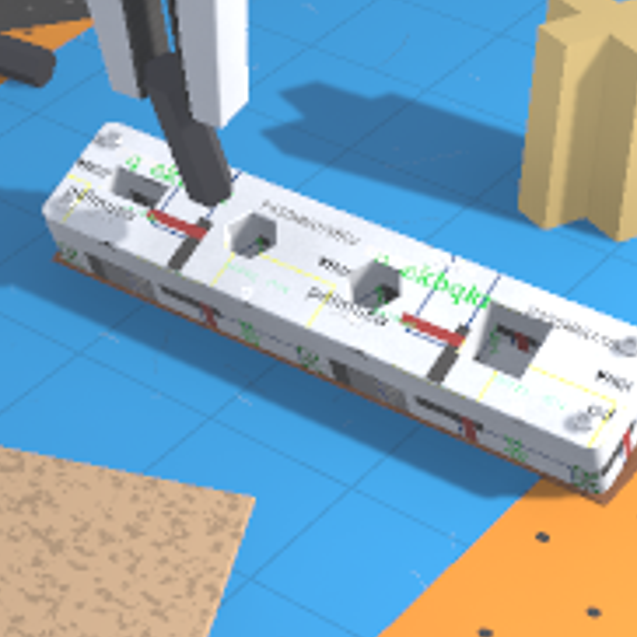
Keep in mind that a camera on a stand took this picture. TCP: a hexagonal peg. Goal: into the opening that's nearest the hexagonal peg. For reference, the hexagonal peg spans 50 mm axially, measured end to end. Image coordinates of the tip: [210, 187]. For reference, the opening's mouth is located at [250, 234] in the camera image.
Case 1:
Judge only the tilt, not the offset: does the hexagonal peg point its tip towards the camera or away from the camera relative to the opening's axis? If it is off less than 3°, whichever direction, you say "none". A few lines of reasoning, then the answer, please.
Tip at [210, 187]
30 mm back along its center line: [185, 119]
If it were straight, that would be at [184, 113]
The difference has a component of 6.7 px towards the camera
At about 3.36 px/mm, that's 6.7 / 3.36 = 2.0 mm
Its rear end leans asin(2.0 / 30) = 4° that way, so its tip points away from the camera
Answer: Away
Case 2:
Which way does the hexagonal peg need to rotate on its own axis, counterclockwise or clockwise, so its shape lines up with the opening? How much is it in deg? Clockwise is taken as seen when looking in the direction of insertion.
0°
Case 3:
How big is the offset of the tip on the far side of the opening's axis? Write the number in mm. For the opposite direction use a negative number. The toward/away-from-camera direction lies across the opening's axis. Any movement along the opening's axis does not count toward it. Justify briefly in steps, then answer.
Tip at [210, 187], opening at [250, 234]
Gap along the axis ≈ 13.8 mm
Pushed straight in, it lands at [222, 220]
Its miss has a component of 22.5 px away from the camera
Scale that way ≈ 3.33 px/mm
Offset = 22.5 / 3.33 = 6.8 mm
Answer: 6.8
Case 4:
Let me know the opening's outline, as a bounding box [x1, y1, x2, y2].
[225, 213, 274, 257]
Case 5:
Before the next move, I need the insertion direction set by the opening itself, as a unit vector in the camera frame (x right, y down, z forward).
[0.32, 0.59, 0.74]
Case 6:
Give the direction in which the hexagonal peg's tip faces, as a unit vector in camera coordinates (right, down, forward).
[0.32, 0.54, 0.78]
